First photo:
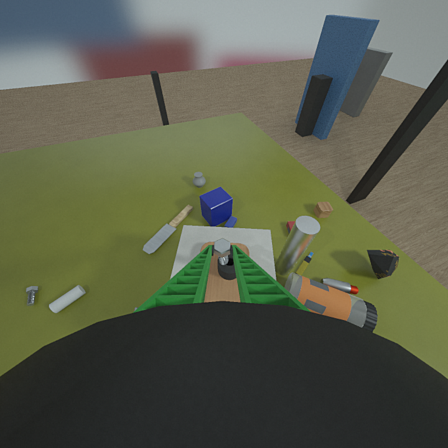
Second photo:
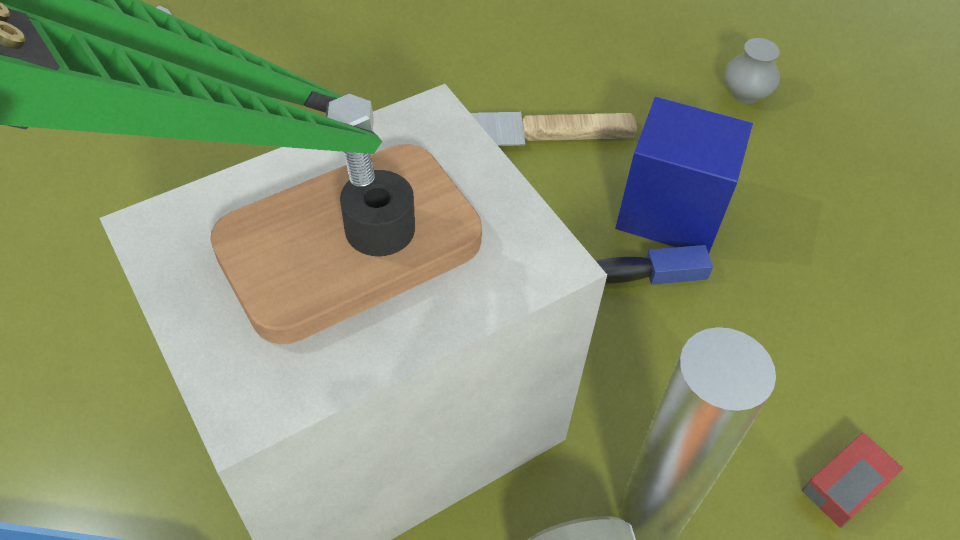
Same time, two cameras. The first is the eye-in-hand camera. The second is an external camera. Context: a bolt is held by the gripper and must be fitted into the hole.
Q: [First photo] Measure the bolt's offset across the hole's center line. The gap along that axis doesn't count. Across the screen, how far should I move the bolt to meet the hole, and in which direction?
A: 5.5 mm to the right
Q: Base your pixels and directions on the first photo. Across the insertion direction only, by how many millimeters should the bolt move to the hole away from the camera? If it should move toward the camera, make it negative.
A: +1.8 mm
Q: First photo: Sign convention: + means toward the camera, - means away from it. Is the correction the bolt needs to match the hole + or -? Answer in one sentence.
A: The correction is -.
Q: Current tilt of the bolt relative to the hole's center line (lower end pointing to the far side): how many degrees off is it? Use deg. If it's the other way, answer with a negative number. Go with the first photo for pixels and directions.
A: +2.9
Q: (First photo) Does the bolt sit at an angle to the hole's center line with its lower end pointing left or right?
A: Right
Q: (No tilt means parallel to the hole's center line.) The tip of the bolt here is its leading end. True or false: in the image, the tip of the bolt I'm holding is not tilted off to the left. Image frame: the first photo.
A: True
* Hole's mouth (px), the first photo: (229,261)
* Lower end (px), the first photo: (223,260)
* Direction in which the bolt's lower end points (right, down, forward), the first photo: [0.04, 0.58, 0.81]
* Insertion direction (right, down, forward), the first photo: [-0.01, 0.62, 0.78]
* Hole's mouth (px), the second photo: (376,196)
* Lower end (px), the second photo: (362,177)
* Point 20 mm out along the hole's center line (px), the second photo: (372,150)
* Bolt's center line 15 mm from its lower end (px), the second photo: (354,142)
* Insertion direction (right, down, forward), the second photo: [-0.03, 0.59, 0.81]
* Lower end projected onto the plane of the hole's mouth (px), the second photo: (363,186)
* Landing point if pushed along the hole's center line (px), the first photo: (223,263)
